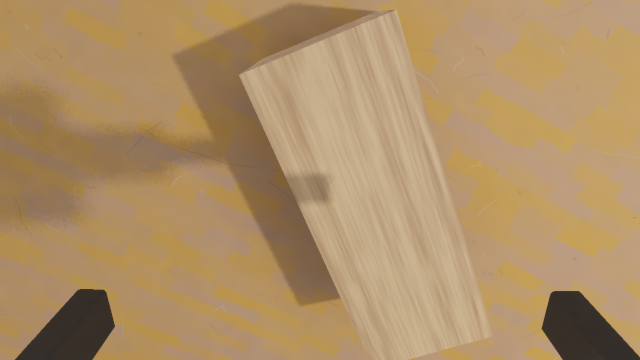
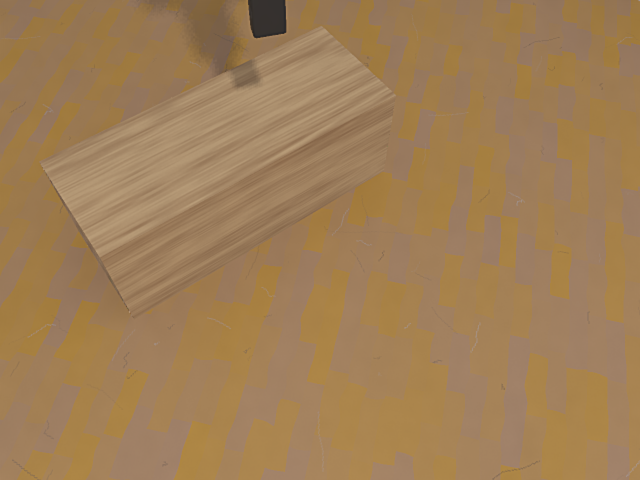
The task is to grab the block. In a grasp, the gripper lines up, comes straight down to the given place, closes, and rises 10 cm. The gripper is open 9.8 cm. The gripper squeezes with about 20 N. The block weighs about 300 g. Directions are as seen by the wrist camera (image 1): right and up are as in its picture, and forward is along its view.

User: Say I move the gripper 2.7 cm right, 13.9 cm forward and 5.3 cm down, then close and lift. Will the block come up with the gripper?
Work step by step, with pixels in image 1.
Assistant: Open fingertips: [284, 322] and [456, 323]
Their height above the table: 2.2 cm
Way in: clear.
The fingers overlap it by 3.5 cm from their tips.
They meet a corner or a slope.
That's too steep for friction to hold.
Answer: No

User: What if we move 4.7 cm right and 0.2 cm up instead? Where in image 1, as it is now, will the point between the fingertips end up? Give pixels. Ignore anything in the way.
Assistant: [533, 298]
